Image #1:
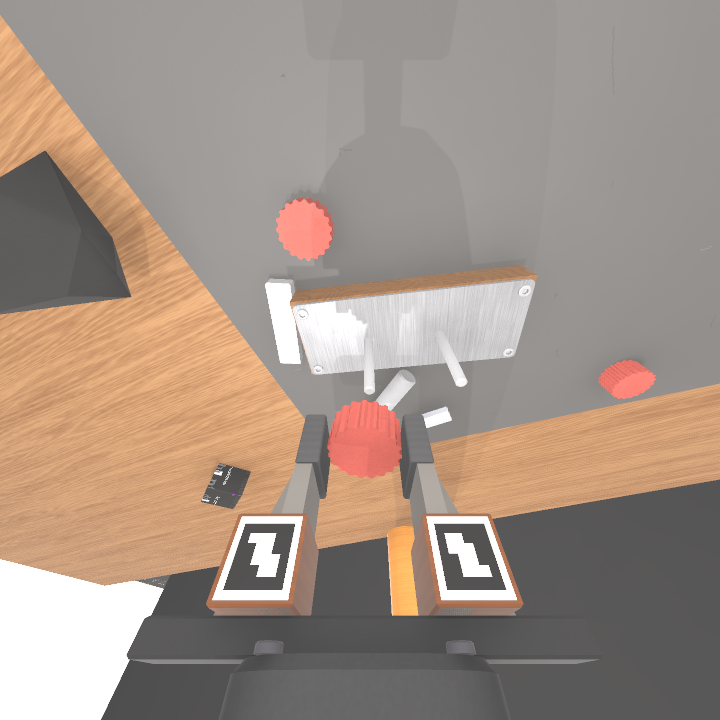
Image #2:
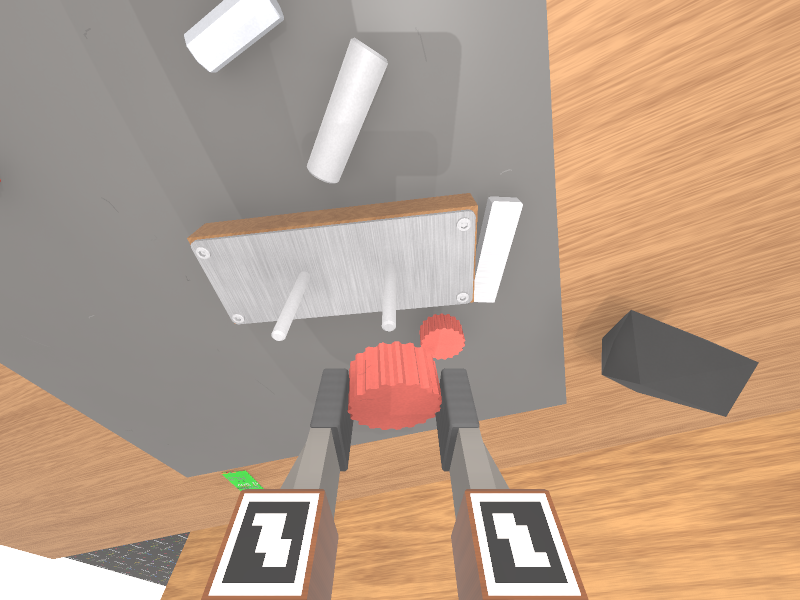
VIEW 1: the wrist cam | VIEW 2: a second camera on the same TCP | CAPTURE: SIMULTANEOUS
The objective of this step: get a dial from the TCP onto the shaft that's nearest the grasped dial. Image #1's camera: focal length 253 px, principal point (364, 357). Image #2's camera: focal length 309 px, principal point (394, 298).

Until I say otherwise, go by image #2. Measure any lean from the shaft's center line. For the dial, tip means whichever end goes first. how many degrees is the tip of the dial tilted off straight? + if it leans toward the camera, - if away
+7°

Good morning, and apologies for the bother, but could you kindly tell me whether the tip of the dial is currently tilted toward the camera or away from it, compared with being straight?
Toward

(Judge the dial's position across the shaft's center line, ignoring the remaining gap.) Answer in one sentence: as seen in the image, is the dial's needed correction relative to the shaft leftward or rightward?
Its needed correction is leftward.

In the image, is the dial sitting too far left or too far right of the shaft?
Right

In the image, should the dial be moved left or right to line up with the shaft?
Left

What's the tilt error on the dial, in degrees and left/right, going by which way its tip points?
4° left

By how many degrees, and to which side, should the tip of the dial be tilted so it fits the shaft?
4° to the right

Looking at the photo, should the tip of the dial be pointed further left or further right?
It should be pointed further right.
